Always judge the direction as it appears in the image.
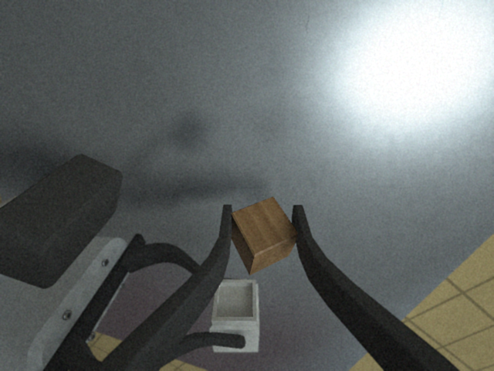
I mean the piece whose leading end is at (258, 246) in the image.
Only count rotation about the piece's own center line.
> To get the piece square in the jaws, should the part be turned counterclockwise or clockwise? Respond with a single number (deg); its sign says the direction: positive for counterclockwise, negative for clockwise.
-27.4

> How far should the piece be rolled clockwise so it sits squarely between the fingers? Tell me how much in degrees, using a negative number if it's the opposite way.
27.4
